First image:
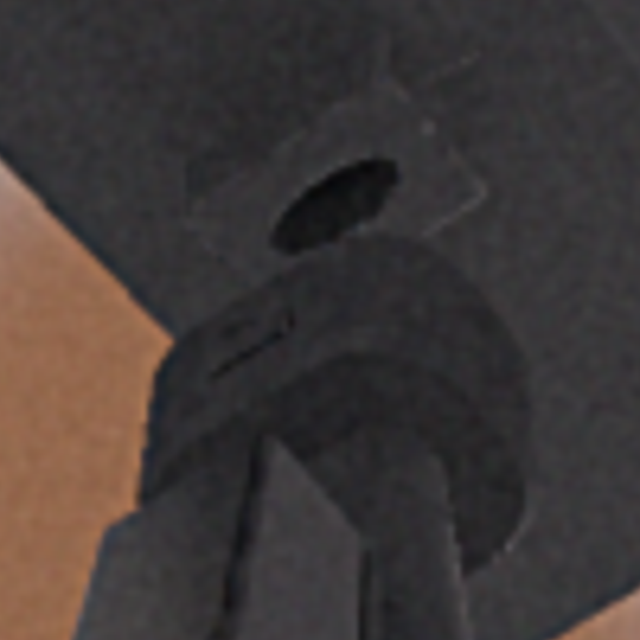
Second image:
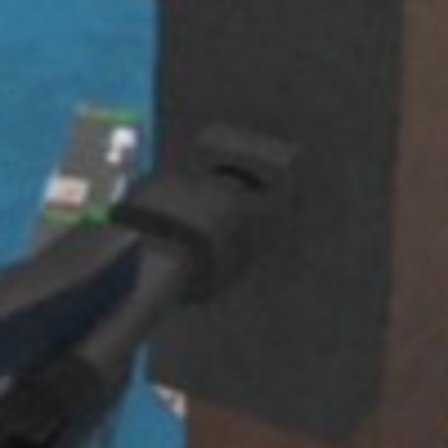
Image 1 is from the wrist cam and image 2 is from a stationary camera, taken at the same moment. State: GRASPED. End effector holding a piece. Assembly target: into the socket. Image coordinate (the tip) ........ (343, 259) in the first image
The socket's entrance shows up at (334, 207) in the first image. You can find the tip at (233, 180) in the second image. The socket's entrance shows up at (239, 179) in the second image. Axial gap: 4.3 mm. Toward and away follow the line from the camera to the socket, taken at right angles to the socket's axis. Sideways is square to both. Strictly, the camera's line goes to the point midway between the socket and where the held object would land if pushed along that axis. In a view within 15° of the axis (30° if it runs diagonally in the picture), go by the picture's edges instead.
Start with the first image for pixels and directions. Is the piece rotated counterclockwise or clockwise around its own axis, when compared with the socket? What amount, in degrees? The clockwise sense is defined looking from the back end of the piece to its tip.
clockwise, 3°

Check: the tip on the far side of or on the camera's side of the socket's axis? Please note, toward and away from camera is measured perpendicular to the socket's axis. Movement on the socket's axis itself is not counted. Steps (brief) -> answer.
The first image: tip at (343, 259), socket at (334, 207)
The second image: tip at (233, 180), socket at (239, 179)
Let g be the gap along the axis, d the offset away from the first image's camera, and s the offset to the right in the first image
s ≈ 0.6 mm
In the first image it looks 3.9 mm out along the axis: 0.49 g + 0.87 d = 3.9
In the second image it looks 0.8 mm out along the axis: 0.58 g - 0.81 d + 0.01 s = 0.8
Solving: g = 4.3 mm, d = 2.1 mm
=> far side

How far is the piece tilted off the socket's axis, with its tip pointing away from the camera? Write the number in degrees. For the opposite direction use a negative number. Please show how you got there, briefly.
If it were straight, the piece would be seen about 30° from end-on
It's seen about 28° from end-on
Its back end leans 30 - 28 = 2° towards the camera, so its tip points away from the camera
=> 2

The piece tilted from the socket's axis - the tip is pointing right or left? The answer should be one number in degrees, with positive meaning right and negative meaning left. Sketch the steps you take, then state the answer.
Tip at (343, 259)
30 mm back along its center line: (338, 481)
If it were straight, that would be at (351, 494)
The difference has a component of 12.5 px left
At about 15.47 px/mm, that's 12.5 / 15.47 = 0.8 mm
Its back end leans asin(0.8 / 30) = 2° that way, so its tip points right
=> 2

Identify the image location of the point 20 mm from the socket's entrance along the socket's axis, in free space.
(338, 350)

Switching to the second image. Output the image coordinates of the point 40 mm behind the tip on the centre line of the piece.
(143, 273)

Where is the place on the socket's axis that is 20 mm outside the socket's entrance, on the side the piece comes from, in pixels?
(195, 220)

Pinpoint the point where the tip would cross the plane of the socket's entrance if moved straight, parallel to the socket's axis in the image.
(243, 171)

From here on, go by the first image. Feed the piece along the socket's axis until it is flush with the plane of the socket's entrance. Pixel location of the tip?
(342, 230)
